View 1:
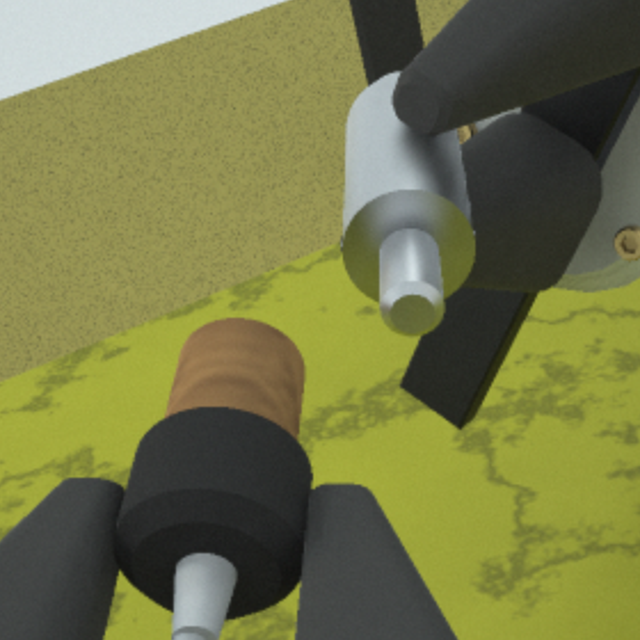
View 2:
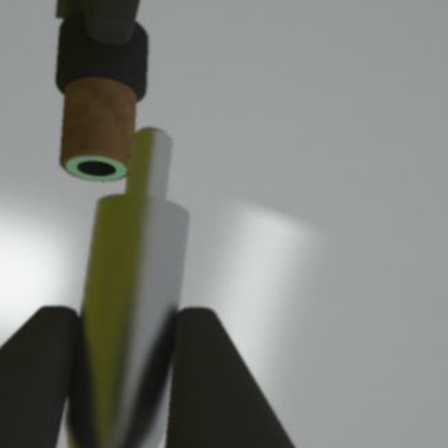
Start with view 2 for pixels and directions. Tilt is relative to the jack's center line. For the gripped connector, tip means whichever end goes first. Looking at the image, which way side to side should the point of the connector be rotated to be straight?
Left
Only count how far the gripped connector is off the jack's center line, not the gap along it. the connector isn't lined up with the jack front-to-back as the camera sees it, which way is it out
forward, toward the camera
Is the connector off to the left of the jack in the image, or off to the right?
It's off to the right.
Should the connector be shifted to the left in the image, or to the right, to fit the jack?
It should be shifted to the left.
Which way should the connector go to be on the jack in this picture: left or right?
left
